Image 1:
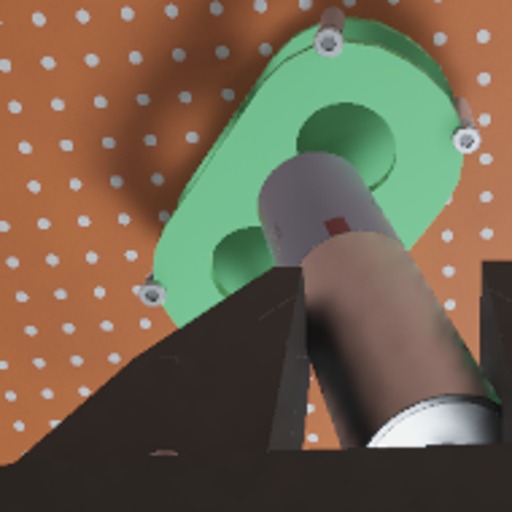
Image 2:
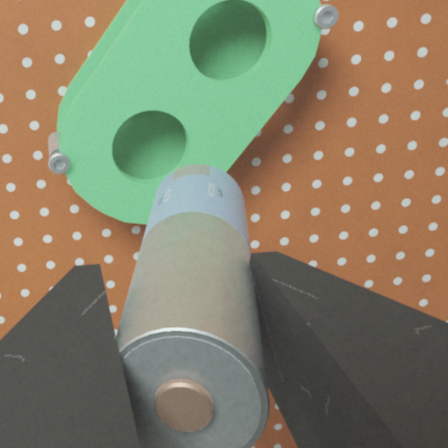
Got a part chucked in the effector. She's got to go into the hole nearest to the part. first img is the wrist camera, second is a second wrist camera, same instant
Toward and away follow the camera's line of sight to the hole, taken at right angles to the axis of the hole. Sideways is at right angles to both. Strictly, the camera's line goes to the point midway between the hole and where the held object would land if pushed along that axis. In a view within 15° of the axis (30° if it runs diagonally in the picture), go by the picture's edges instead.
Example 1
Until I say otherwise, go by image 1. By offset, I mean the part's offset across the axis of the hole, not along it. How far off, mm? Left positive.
4.9 mm
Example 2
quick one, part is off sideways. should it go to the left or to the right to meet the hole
to the right
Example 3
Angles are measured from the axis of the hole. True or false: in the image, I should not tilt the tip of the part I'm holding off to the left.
True
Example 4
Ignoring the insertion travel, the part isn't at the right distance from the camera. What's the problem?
It's too close to the camera.
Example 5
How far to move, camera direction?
1.9 mm away from the camera.
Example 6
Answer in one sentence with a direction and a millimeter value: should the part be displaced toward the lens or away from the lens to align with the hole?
It should be displaced 1.9 mm away from the lens.
